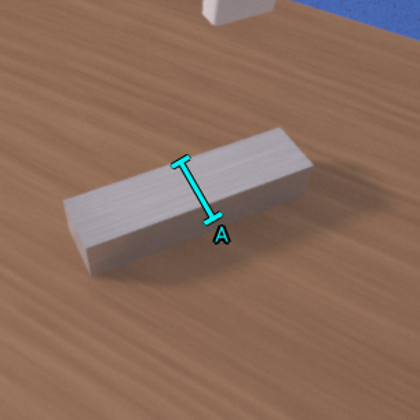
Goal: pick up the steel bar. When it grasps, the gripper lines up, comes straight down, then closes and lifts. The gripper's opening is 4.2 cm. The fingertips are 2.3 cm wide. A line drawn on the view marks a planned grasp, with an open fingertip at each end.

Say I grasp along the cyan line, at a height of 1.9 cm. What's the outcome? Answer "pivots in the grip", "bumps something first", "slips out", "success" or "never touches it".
success
